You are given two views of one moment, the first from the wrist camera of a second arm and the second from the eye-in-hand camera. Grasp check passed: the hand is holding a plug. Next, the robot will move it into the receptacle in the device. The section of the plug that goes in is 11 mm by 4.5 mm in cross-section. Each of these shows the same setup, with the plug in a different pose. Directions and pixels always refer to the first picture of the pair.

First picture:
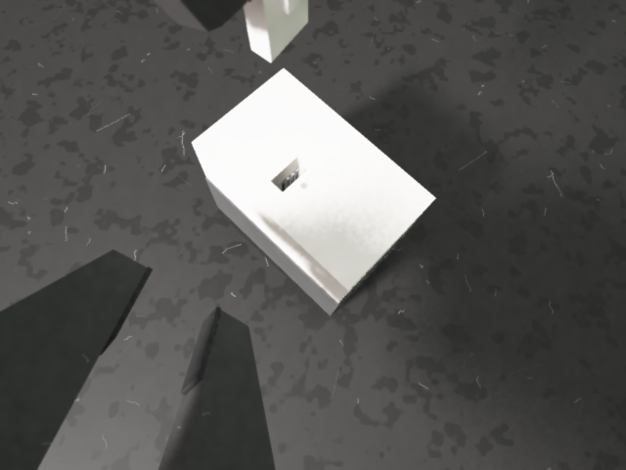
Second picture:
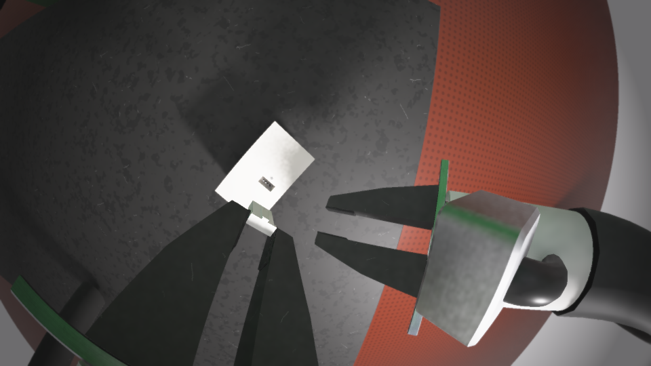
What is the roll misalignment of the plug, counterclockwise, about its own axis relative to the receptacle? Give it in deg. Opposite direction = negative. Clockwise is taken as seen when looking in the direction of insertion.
+7
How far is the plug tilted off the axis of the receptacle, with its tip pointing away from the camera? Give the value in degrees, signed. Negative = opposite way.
+3
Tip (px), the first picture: (280, 36)
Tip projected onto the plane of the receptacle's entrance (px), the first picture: (283, 164)

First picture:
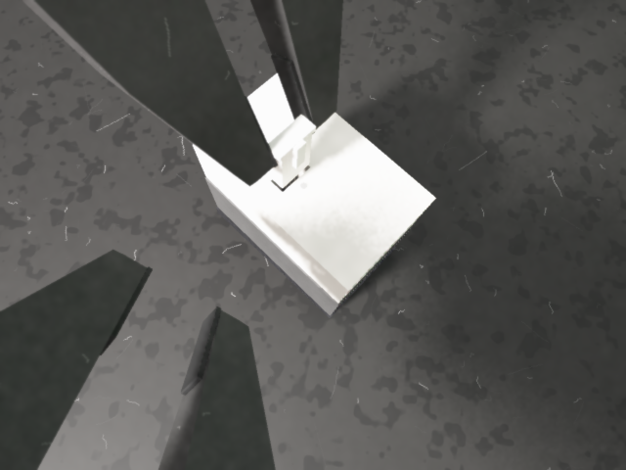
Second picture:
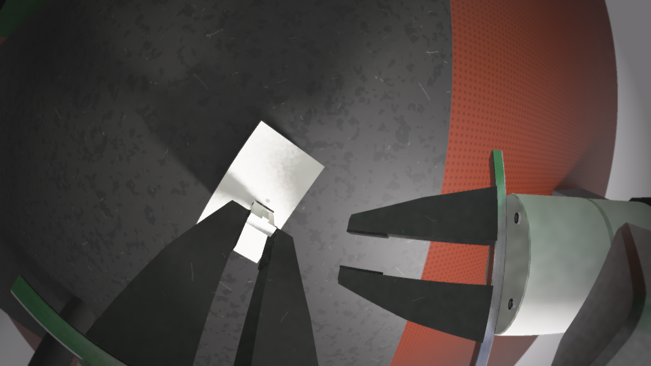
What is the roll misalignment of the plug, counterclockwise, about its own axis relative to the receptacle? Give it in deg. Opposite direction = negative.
0
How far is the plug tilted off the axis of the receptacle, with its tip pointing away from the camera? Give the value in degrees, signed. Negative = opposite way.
0
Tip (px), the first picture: (290, 171)
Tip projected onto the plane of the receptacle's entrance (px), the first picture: (290, 174)

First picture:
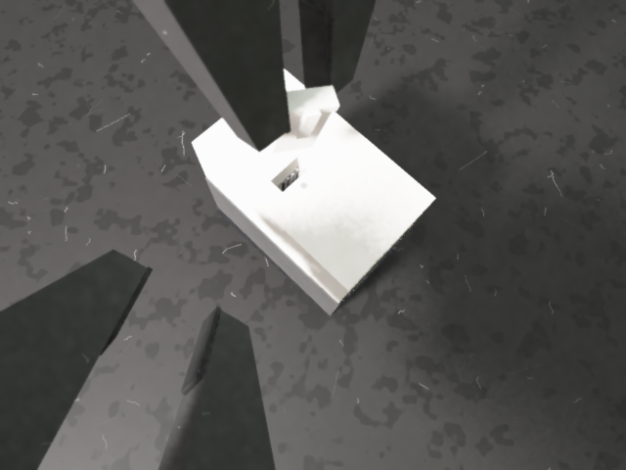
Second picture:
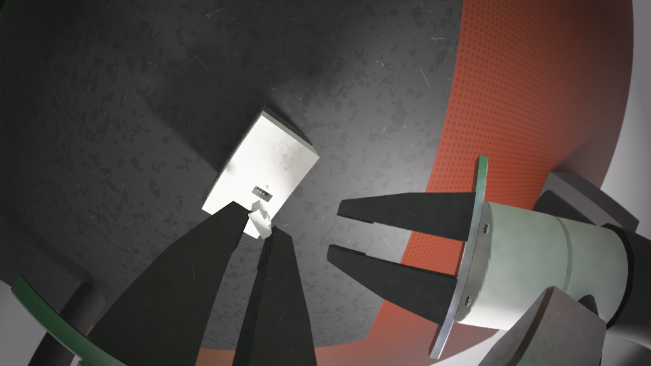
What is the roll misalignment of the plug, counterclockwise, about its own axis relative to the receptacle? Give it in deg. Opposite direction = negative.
-28
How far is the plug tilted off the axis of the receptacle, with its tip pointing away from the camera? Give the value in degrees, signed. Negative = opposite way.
+1
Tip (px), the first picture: (289, 143)
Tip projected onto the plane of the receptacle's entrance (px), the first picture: (289, 173)

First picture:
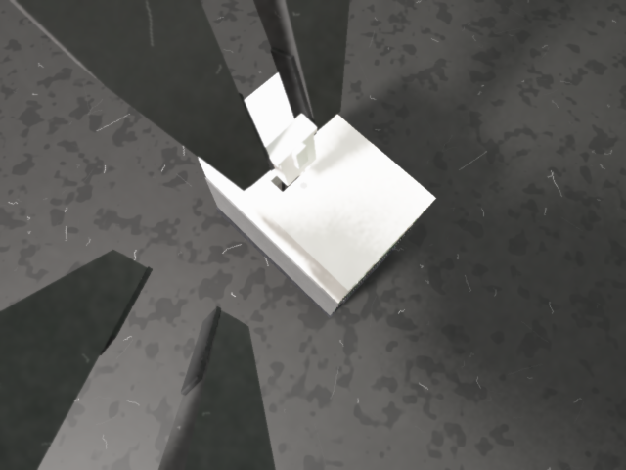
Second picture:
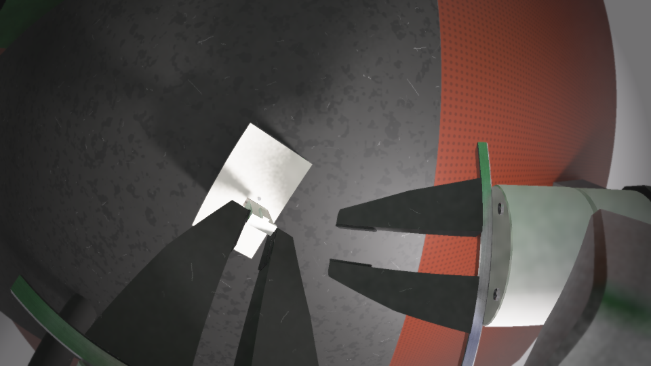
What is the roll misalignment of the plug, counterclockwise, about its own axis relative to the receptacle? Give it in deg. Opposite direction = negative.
-2
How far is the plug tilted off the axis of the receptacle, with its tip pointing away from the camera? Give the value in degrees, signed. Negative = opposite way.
+8
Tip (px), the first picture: (296, 167)
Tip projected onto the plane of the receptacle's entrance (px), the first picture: (296, 180)

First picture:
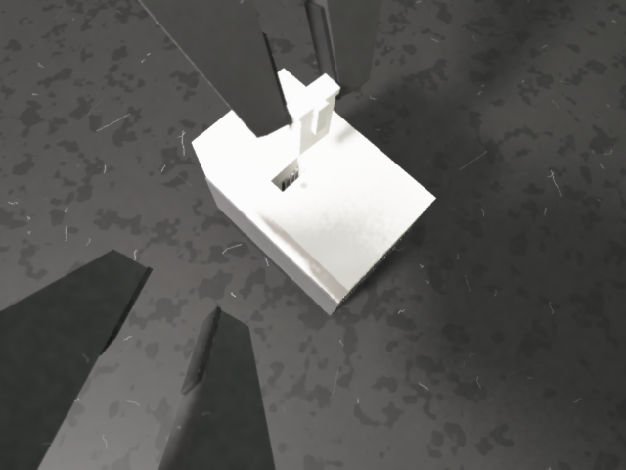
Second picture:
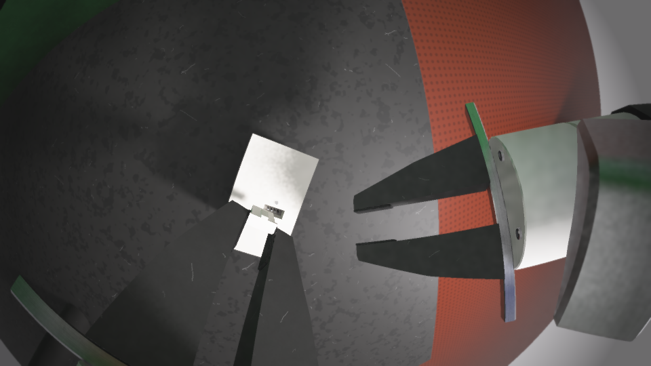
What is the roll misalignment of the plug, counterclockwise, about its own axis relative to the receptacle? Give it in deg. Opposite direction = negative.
-4
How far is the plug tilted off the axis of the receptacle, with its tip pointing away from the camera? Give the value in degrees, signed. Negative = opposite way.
0
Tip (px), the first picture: (308, 139)
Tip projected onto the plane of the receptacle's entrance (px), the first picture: (306, 159)

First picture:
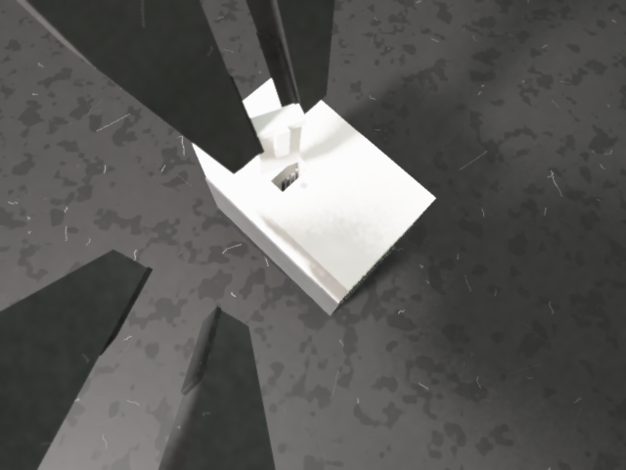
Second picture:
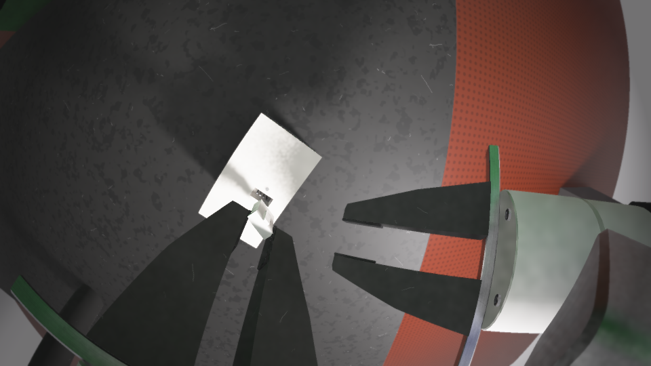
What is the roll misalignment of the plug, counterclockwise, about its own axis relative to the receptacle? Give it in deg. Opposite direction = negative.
-22
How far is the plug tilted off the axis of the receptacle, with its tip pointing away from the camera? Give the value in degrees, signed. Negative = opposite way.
-2
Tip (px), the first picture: (276, 162)
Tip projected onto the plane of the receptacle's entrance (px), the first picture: (277, 177)
